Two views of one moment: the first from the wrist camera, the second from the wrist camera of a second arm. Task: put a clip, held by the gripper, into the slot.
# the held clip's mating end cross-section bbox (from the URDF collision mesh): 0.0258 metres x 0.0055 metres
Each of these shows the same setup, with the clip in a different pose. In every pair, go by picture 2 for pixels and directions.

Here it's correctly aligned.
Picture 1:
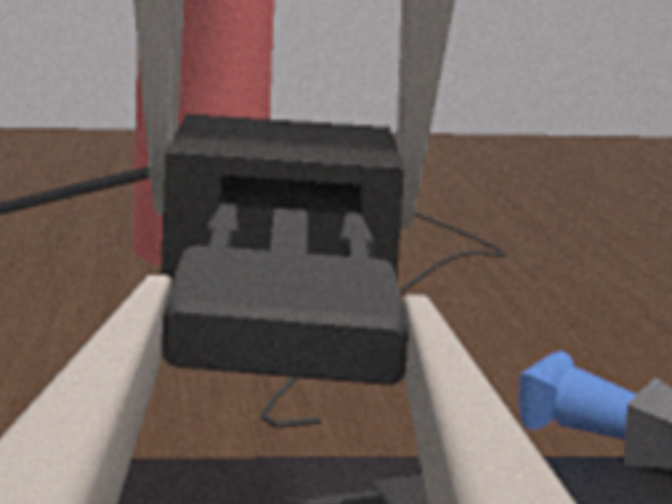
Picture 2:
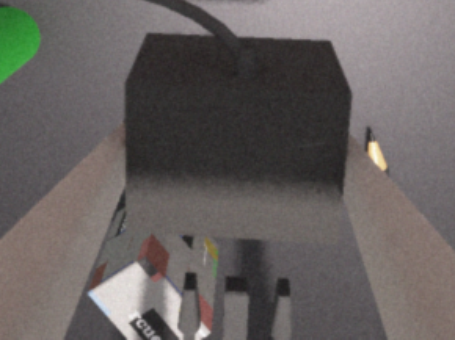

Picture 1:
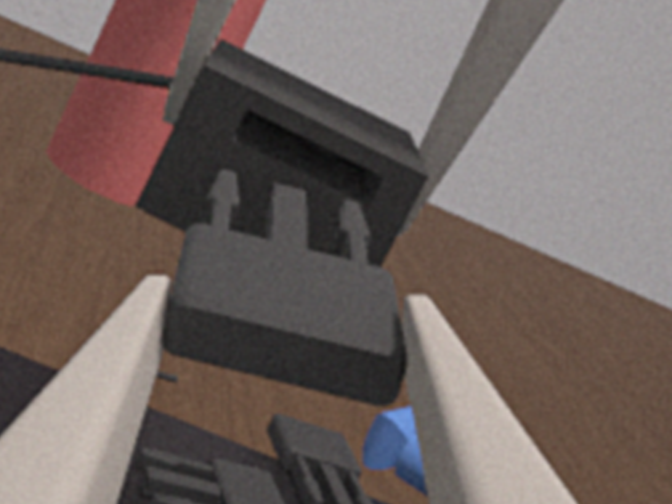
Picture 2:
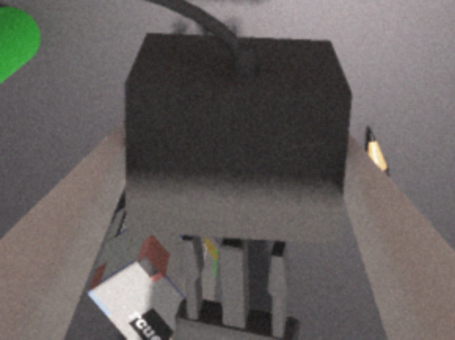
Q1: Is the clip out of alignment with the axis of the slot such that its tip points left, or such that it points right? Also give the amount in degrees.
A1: Left, 4°
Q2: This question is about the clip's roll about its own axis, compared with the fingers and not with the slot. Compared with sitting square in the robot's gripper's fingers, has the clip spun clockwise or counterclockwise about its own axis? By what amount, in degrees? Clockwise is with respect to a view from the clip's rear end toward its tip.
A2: Clockwise, 11°
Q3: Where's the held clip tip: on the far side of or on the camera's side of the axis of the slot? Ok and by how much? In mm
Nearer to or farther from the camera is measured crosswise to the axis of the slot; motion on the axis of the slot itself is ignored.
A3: Far side, 6 mm
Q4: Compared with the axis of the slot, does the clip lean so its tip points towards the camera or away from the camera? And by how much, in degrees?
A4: Towards, 6°

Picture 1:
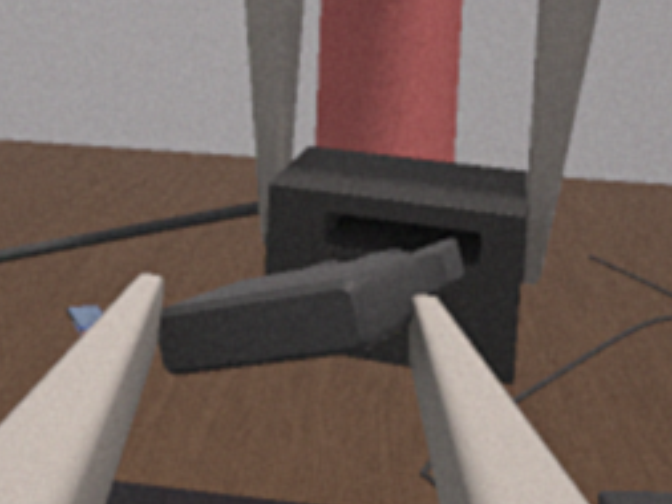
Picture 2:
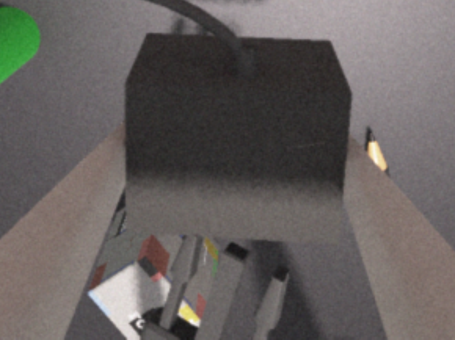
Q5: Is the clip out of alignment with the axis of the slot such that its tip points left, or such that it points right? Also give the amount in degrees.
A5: Right, 14°
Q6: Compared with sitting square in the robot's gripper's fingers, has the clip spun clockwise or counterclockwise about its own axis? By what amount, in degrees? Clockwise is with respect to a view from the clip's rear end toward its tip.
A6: Counterclockwise, 18°
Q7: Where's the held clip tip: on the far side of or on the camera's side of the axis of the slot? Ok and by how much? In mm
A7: Far side, 2 mm
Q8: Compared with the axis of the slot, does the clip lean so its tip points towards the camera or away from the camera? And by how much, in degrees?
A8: Away, 7°
